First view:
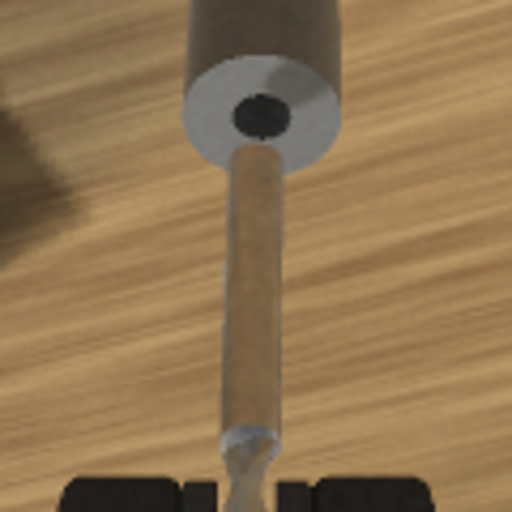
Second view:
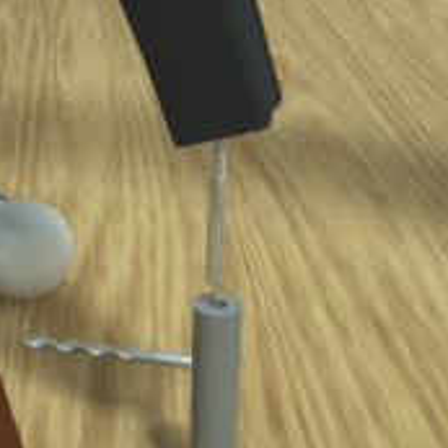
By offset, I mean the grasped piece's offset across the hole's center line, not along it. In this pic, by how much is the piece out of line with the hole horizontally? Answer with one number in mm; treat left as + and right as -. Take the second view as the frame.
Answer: +1 mm
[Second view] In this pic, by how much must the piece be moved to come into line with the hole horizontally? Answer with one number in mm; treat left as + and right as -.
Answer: -1 mm
